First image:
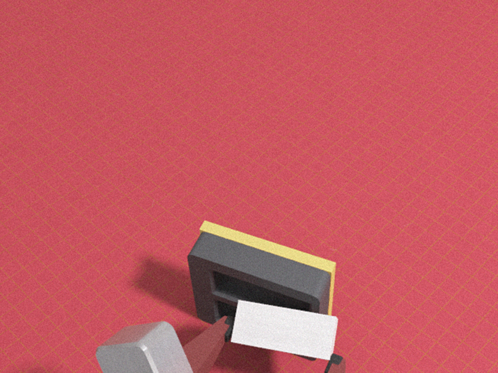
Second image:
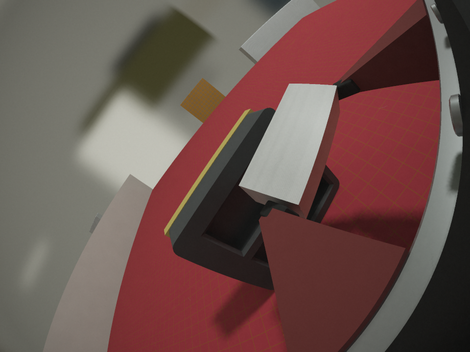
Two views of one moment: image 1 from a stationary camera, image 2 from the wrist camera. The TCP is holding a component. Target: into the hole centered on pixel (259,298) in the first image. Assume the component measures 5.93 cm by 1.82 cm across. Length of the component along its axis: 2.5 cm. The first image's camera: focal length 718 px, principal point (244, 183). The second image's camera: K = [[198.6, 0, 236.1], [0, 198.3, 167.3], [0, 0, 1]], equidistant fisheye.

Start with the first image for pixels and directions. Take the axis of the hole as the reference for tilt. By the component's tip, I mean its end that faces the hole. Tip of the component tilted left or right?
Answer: Left

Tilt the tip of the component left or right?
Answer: Right

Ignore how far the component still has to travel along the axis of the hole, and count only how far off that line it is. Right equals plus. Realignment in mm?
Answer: -19 mm

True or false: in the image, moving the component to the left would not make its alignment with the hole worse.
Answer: True

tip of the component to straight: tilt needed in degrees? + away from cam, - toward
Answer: +25.1°

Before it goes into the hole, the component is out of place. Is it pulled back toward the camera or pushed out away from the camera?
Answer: Pulled back
